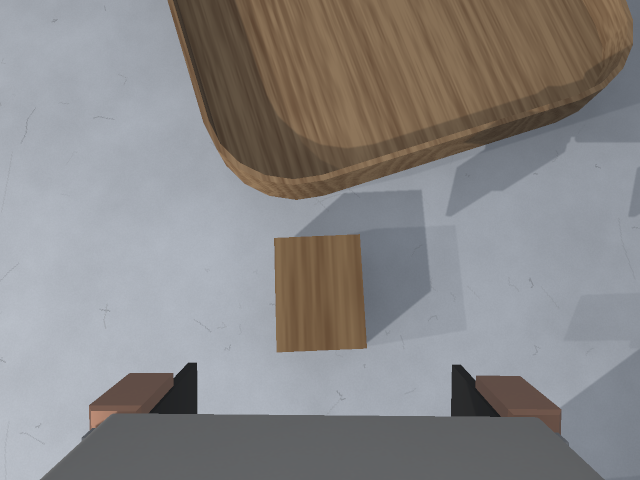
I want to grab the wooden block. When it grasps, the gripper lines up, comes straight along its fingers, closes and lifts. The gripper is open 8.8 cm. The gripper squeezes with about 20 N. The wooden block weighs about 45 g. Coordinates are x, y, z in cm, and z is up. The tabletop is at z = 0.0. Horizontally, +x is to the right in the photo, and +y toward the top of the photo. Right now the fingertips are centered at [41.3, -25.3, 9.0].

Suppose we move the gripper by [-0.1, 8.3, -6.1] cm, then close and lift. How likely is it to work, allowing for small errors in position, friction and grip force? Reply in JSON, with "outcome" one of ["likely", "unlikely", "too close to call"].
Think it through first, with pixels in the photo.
Open fingertips: [236, 209] and [405, 210]
Their height above the table: 2.9 cm
Way in: clear.
Between the pads: nothing. They close 0.2 cm to the side of it.
Answer: {"outcome": "unlikely"}

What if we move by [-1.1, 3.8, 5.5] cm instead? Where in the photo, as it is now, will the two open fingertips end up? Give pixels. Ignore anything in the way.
[100, 254] and [456, 256]

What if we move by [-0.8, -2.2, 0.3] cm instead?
[166, 460] and [432, 463]

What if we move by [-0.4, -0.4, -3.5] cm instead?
[210, 390] and [418, 392]

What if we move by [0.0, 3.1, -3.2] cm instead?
[222, 307] and [426, 308]
